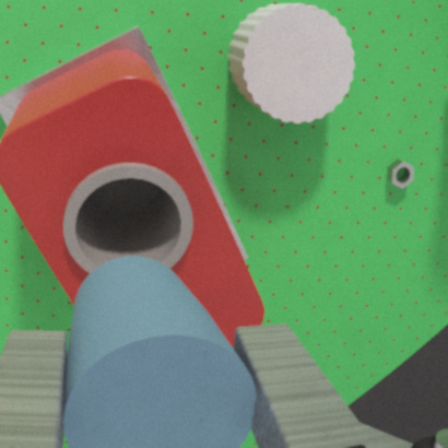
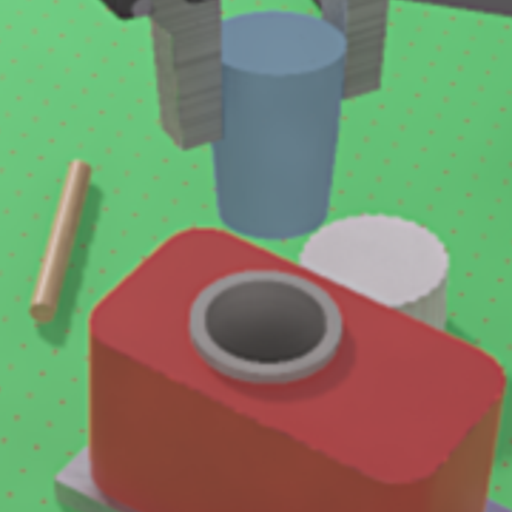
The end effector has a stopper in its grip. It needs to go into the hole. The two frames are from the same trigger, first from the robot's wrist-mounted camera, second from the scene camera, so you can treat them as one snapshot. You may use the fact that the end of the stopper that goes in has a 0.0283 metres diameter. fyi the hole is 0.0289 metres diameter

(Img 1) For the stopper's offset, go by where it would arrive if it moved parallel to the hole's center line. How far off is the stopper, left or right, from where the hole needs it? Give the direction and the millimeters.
1.9 mm left
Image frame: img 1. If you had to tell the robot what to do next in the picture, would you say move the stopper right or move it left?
I'd say move it right.
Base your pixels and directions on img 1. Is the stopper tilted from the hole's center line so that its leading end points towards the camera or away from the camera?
Away
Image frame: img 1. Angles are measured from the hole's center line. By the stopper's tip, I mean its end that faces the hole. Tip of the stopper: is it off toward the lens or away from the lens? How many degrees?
Away from the lens, 8°
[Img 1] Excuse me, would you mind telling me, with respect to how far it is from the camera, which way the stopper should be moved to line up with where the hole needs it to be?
Nearer the camera
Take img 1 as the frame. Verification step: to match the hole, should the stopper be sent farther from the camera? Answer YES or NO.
NO
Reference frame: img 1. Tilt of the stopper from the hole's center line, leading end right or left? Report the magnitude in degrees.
Left, 4°
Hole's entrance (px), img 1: [128, 227]
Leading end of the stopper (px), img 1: [130, 308]
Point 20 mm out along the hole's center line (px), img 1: [133, 263]
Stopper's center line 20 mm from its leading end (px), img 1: [143, 352]
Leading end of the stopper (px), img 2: [272, 210]
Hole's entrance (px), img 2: [266, 321]
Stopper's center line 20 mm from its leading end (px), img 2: [274, 132]
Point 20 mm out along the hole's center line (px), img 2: [270, 256]
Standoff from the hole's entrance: 36.0 mm
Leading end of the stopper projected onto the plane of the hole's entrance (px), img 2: [265, 329]
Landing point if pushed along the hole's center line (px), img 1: [122, 236]
